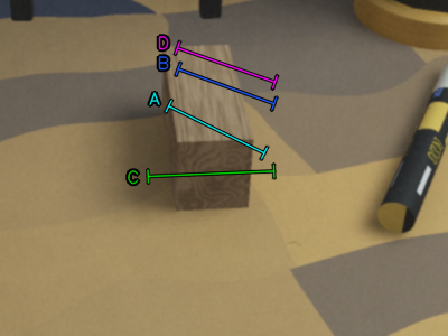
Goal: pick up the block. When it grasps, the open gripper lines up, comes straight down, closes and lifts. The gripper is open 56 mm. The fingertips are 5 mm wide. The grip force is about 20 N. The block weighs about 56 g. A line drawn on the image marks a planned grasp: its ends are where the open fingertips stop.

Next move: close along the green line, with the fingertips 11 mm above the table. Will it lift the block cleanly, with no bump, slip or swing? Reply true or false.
true
